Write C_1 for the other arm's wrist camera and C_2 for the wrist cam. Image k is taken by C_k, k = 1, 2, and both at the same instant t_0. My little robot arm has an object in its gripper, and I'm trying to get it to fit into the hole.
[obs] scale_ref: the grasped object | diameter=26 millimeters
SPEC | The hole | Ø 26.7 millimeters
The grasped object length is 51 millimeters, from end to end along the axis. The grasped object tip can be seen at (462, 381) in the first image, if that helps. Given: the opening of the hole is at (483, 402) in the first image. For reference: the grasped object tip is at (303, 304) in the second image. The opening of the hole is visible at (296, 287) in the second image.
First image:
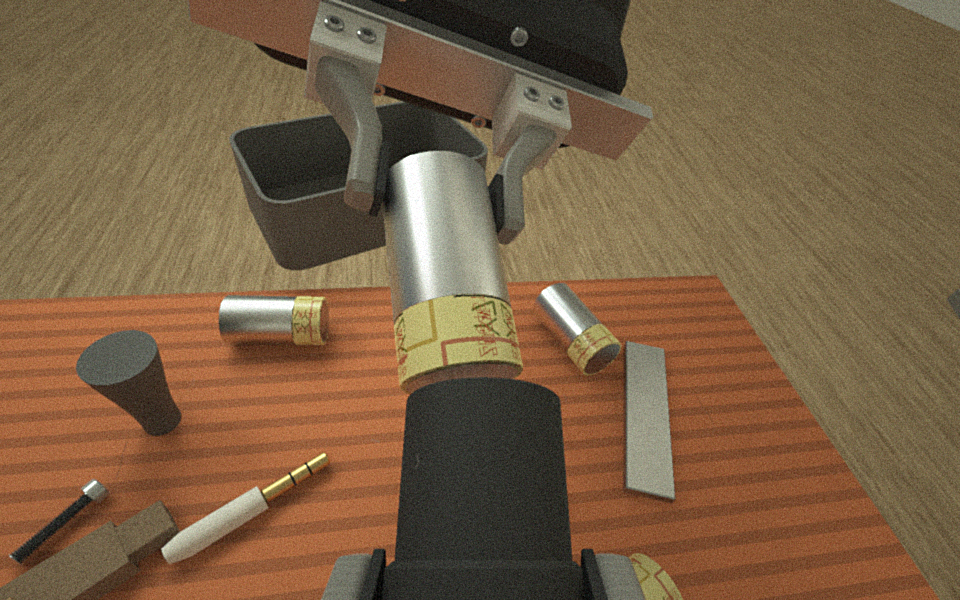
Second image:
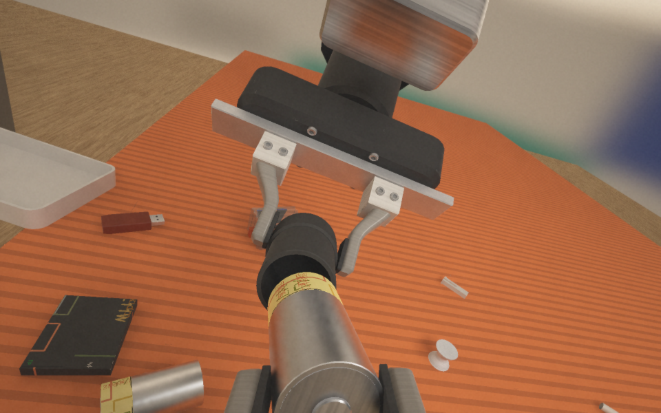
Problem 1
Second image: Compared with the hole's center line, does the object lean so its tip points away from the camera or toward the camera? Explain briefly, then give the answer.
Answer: Tip at (303, 304)
30 mm back along its center line: (316, 357)
If it were straight, that would be at (297, 361)
The difference has a component of 5.4 px toward the camera
At about 3.05 px/mm, that's 5.4 / 3.05 = 1.8 mm
Its rear end leans asin(1.8 / 30) = 3° that way, so its tip points away from the camera
Answer: away
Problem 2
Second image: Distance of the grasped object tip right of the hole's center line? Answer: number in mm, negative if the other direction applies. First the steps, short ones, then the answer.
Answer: Tip at (303, 304), hole at (296, 287)
Gap along the axis ≈ 5.4 mm
Pushed straight in, it lands at (304, 297)
Its miss has a component of 9.5 px right
Scale that way ≈ 2.64 px/mm
Offset = 9.5 / 2.64 = 3.6 mm
Answer: 3.6
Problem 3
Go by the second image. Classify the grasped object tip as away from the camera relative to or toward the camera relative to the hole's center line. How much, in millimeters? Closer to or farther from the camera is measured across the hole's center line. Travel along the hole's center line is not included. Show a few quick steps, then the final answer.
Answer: The second image: tip at (303, 304), hole at (296, 287)
The first image: tip at (462, 381), hole at (483, 402)
Let g be the gap along the axis, d the offset away from the second image's camera, and s the offset to the right in the second image
s ≈ 3.6 mm
In the second image it looks 5.8 mm out along the axis: 0.47 g + 0.88 d - 0.03 s = 5.8
In the first image it looks 4.3 mm out along the axis: 0.96 g - 0.28 d + 0.07 s = 4.3
Solving: g = 5.3 mm, d = 3.9 mm
Answer: away, 3.9 mm
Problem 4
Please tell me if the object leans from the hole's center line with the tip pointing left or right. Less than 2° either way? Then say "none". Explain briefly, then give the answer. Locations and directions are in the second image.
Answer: Tip at (303, 304)
30 mm back along its center line: (316, 357)
If it were straight, that would be at (297, 361)
The difference has a component of 18.8 px right
At about 3.56 px/mm, that's 18.8 / 3.56 = 5.3 mm
Its rear end leans asin(5.3 / 30) = 10° that way, so its tip points left
Answer: left
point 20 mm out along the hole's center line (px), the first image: (483, 313)
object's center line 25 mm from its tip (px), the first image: (447, 275)
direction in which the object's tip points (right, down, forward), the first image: [0.16, 0.91, -0.38]
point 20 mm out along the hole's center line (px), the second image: (291, 317)
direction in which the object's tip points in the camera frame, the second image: [-0.20, -0.22, 0.95]
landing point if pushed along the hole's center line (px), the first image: (461, 406)
